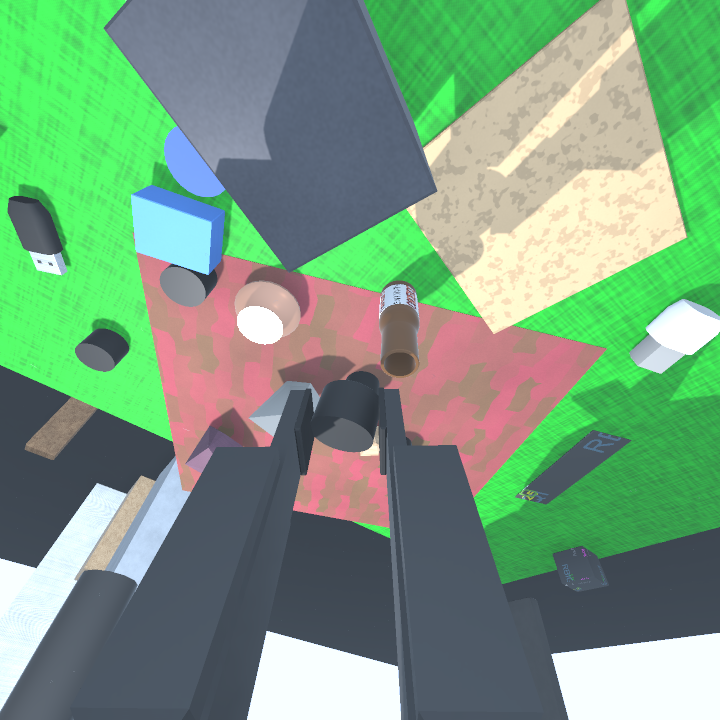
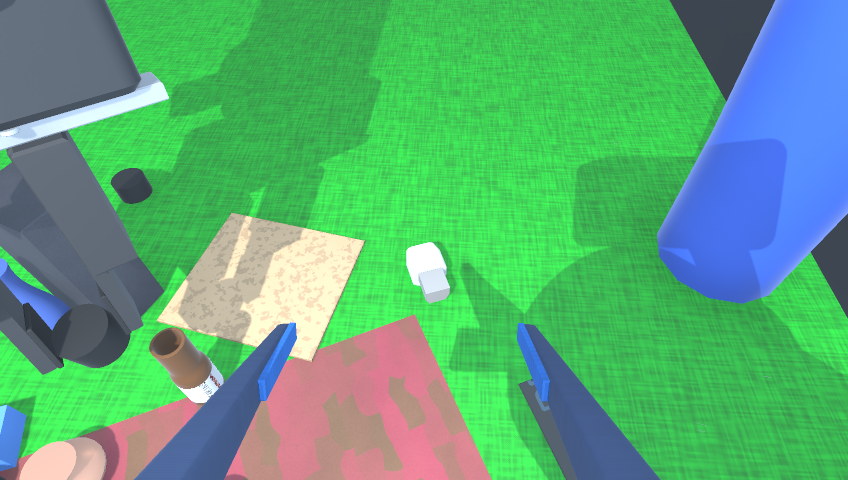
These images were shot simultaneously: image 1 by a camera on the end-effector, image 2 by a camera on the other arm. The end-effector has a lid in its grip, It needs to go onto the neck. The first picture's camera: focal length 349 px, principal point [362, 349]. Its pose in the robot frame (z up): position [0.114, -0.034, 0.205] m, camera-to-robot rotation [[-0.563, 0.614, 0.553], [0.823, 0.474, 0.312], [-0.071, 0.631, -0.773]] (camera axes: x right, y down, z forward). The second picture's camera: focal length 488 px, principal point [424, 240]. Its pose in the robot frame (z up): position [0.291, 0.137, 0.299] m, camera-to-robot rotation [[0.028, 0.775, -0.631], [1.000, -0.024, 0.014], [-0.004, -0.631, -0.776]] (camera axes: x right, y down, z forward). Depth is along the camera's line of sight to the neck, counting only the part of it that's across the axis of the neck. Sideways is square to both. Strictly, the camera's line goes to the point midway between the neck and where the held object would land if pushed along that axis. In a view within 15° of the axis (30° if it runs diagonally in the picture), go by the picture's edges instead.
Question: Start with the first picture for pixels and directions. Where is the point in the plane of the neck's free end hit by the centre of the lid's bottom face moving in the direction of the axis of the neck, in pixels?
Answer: [356, 362]
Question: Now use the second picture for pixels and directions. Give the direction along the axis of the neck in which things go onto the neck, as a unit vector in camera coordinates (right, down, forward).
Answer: [0.00, 0.63, 0.78]
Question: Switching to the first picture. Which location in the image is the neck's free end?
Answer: [399, 364]
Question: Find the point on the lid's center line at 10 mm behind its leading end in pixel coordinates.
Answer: [344, 422]
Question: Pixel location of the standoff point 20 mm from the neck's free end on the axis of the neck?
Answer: [400, 402]
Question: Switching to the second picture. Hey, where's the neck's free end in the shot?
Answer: [167, 342]
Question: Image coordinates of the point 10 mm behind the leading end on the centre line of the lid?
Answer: [87, 334]
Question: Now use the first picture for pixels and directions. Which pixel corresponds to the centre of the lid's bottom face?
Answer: [352, 398]
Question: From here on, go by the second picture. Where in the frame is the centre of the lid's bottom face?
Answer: [104, 341]
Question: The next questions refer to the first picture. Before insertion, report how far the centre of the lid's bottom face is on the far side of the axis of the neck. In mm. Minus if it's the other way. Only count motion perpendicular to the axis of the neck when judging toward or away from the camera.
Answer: 0
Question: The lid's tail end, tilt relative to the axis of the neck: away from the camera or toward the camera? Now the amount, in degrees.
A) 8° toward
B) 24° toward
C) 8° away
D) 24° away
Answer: C
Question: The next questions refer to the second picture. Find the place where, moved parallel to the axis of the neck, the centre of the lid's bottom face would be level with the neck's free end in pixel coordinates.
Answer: [127, 362]
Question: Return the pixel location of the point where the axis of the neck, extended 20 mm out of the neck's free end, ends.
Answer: [147, 319]
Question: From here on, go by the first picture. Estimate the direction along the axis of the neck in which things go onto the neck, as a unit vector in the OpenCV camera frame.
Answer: [0.07, -0.63, 0.77]
